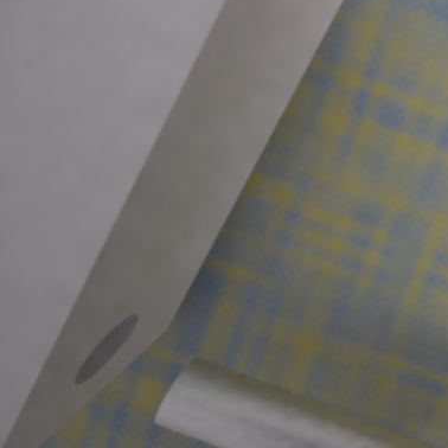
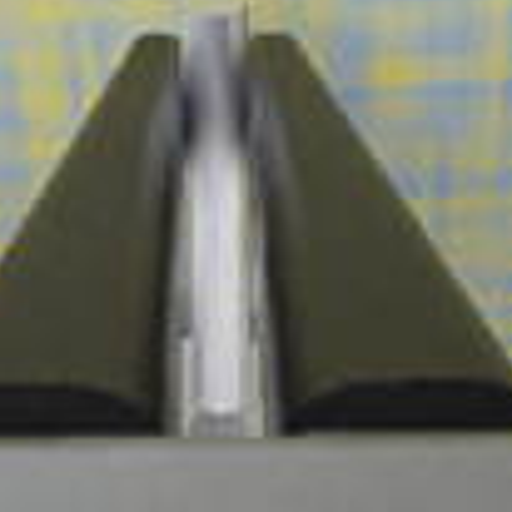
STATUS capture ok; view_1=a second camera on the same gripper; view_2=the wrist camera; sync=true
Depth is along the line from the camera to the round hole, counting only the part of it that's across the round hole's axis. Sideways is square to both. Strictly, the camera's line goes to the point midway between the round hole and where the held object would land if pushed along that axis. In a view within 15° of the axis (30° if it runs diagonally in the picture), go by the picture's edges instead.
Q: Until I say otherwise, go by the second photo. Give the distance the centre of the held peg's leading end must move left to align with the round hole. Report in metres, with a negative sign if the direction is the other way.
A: -0.0004

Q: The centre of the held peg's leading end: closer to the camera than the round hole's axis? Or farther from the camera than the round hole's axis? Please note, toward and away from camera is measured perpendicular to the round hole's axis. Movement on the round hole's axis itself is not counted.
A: closer

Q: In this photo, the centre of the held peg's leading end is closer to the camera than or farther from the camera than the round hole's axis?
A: closer

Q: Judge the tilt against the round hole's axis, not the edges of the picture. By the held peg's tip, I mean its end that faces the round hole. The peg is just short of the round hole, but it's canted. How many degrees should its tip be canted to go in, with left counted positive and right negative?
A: +7°

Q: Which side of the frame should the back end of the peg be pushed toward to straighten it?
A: Right
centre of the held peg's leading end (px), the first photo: (178, 389)
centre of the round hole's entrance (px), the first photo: (108, 347)
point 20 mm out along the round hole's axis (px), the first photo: (291, 438)
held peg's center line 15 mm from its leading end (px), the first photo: (324, 442)
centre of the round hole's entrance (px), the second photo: (218, 436)
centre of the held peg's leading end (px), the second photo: (221, 390)
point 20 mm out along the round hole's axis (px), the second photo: (239, 293)
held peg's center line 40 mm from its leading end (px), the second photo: (214, 52)
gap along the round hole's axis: 0.0080 m
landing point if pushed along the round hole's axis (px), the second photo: (213, 444)
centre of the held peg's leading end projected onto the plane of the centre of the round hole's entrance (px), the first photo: (101, 351)

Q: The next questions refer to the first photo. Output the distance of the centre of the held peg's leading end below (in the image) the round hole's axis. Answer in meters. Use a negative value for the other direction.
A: 0.0004

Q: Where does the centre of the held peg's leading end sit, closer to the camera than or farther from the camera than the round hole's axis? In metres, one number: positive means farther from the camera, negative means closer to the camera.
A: -0.0011

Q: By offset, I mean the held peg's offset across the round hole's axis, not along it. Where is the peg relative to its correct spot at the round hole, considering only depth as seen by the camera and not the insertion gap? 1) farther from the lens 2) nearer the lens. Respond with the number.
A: 2
